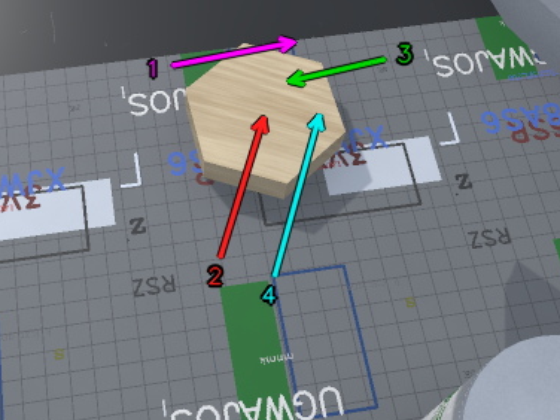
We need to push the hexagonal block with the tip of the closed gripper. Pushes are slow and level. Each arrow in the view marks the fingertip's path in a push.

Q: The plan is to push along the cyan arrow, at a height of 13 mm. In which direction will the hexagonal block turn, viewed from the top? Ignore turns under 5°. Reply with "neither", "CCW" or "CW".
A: CCW

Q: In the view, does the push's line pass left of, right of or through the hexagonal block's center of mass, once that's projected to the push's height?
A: Right of it

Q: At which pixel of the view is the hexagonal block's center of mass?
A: (263, 119)
